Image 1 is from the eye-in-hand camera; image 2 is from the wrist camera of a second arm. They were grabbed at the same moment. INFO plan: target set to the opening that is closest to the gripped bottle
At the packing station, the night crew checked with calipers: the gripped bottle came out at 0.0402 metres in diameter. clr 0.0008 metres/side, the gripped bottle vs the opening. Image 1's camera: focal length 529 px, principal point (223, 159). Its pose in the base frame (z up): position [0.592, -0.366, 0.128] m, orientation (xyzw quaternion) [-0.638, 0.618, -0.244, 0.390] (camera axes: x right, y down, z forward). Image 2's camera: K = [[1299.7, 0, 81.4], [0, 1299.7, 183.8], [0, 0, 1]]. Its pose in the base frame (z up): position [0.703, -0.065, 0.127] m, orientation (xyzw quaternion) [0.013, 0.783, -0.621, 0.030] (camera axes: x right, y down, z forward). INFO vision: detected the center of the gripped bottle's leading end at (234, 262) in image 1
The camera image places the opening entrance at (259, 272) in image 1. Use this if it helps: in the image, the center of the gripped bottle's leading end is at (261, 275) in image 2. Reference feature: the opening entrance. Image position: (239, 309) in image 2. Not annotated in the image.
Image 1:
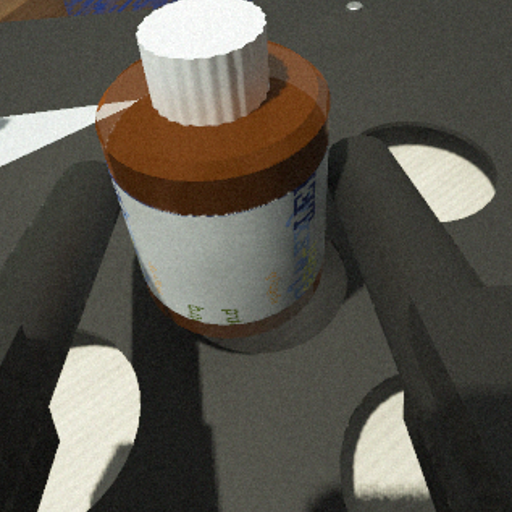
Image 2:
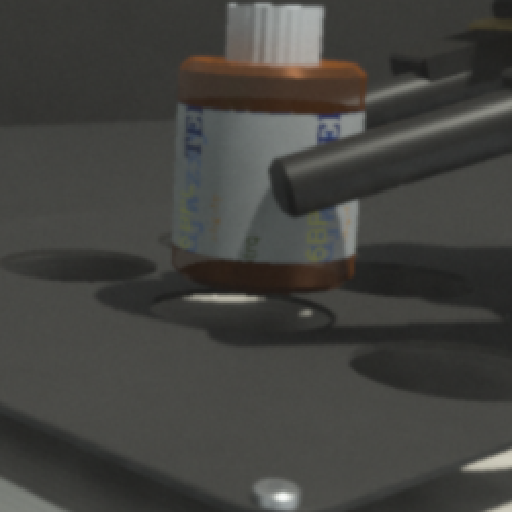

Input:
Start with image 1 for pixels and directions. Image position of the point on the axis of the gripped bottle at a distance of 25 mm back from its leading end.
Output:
(223, 184)

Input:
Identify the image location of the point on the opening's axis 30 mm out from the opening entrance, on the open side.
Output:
(251, 184)

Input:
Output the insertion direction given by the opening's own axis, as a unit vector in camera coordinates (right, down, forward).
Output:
[0.10, 0.74, 0.66]

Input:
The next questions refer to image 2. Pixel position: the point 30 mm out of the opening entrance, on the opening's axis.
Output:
(246, 178)

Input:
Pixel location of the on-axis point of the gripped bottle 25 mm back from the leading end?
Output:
(267, 164)

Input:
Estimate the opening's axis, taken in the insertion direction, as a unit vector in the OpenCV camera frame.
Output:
[-0.03, 0.99, 0.15]

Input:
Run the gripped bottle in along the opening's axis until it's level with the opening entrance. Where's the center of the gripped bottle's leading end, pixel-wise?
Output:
(259, 315)

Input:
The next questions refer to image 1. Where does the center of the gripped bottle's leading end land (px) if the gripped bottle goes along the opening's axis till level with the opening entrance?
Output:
(237, 285)

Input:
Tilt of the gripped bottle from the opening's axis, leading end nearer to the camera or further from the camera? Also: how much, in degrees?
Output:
0°

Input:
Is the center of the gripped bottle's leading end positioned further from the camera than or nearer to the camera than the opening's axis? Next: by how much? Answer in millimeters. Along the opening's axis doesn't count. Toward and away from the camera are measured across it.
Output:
2.9 mm nearer

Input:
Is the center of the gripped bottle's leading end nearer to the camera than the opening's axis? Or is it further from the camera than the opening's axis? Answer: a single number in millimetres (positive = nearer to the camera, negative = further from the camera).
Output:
2.9

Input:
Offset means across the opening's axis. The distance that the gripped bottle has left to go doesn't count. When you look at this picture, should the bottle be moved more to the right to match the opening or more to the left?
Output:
right

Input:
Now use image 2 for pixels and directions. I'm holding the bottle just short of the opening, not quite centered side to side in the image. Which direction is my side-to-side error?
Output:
Rightward.
